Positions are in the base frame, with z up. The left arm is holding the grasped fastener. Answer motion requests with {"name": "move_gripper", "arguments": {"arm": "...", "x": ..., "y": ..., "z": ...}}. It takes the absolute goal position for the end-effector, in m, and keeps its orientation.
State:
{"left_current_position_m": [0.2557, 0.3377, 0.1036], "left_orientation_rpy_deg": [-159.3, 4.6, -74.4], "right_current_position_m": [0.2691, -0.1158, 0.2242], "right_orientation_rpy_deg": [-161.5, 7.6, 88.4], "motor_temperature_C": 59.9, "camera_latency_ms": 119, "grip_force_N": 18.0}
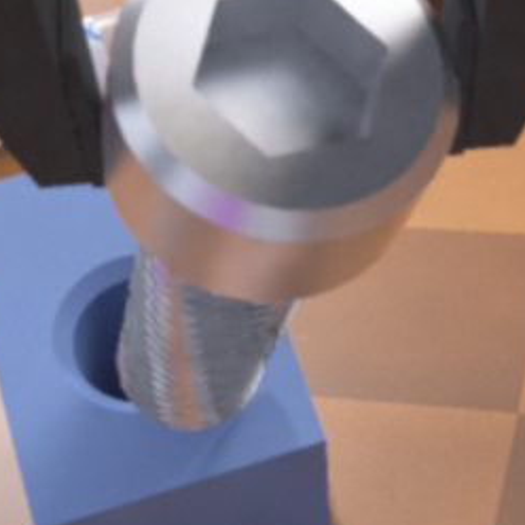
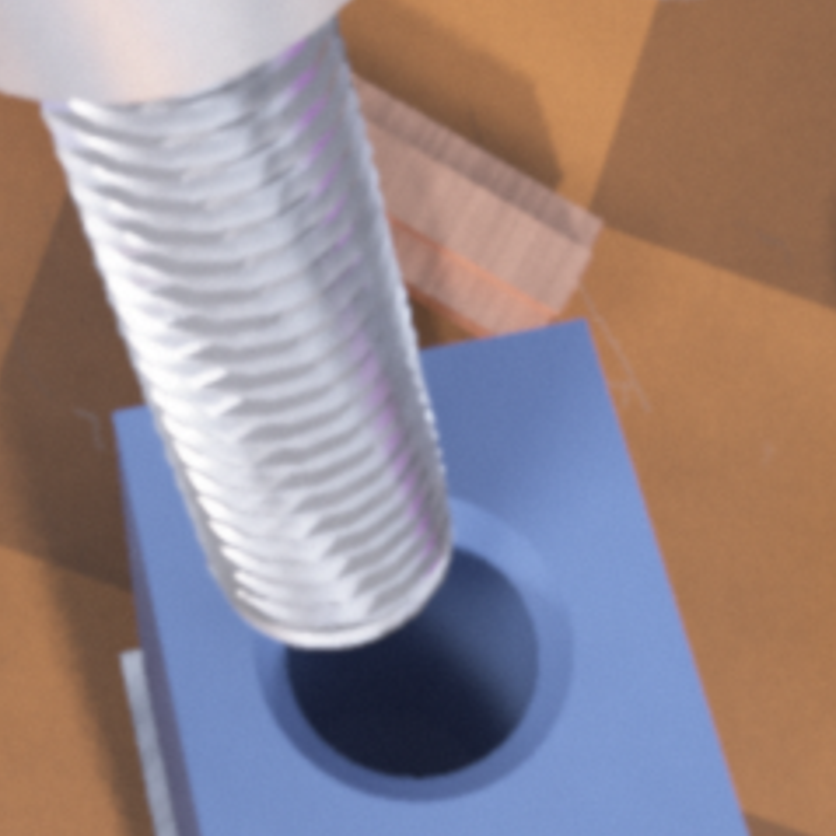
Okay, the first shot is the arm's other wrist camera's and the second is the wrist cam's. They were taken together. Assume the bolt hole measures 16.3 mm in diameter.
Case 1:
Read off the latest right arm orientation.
[-161.5, 7.6, 88.4]

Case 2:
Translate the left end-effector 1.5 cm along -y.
{"name": "move_gripper", "arguments": {"arm": "left", "x": 0.2557, "y": 0.3227, "z": 0.1036}}
